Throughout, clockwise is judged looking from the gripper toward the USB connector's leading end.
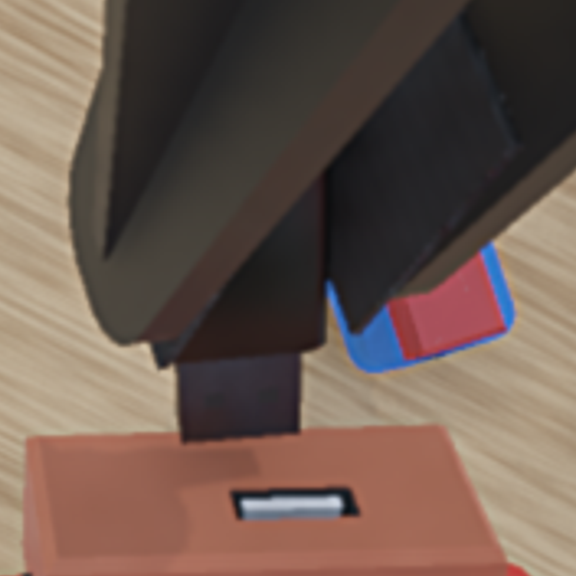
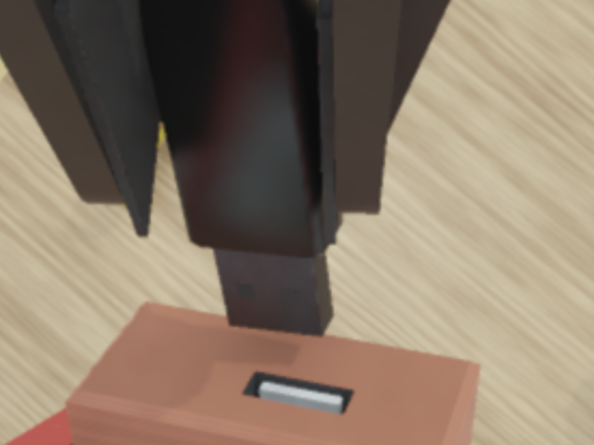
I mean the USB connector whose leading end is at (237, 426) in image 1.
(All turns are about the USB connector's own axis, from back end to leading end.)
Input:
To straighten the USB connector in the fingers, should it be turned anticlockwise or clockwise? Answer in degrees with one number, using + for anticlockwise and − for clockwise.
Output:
16.2

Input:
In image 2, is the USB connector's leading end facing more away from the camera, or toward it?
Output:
Away

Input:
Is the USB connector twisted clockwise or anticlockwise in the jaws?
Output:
Clockwise
